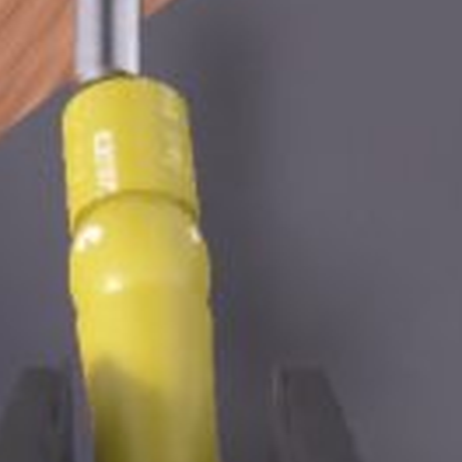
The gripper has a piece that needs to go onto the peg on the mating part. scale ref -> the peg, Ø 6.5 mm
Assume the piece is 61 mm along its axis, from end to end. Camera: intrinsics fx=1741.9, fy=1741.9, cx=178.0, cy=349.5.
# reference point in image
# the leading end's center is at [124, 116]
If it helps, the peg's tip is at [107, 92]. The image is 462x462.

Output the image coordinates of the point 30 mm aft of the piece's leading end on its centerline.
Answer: [152, 405]
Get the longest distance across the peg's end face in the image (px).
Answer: 56 px
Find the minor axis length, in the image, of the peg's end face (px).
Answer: 30 px
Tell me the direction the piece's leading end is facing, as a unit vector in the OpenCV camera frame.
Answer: [-0.09, -0.86, 0.51]
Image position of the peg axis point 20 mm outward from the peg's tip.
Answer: [103, 289]
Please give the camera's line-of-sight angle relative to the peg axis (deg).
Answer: 57.9°
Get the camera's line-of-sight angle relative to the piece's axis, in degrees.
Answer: 51.6°
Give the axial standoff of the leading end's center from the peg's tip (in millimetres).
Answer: 2.9 mm
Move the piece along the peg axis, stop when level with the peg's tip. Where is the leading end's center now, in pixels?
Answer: [125, 88]
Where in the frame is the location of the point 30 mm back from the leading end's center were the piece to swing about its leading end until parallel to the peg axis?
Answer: [120, 425]
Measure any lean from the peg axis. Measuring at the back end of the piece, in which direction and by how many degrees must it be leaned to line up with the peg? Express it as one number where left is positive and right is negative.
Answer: +4.9°
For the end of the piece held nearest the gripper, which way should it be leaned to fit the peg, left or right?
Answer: left
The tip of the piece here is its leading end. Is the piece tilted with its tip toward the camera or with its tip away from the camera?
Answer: It's tilted 7.2° with its tip away from the camera.
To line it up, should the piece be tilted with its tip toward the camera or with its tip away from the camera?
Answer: Tilt it 7.2° with its tip toward the camera.
